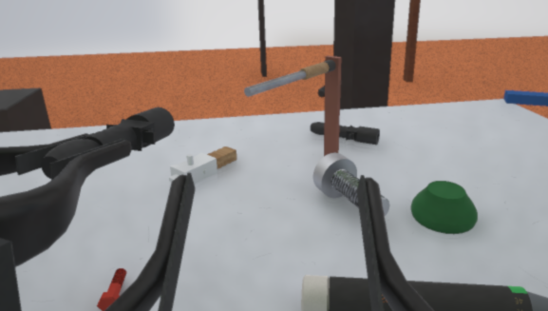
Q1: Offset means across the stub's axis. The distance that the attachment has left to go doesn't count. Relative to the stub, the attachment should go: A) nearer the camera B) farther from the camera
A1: B

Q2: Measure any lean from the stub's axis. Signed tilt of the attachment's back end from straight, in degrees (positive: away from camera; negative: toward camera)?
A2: -27°

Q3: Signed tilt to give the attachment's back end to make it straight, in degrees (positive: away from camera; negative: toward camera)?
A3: +27°
